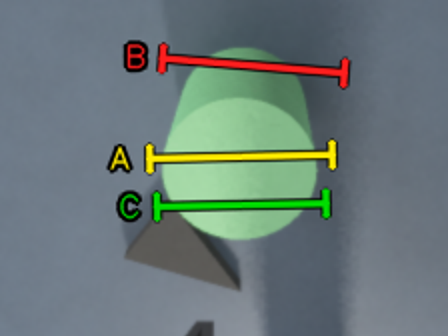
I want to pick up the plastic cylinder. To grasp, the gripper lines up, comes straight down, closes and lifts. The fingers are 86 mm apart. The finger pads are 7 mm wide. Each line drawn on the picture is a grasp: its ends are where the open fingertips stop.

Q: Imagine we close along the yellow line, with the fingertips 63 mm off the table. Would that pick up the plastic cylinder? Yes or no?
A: Yes
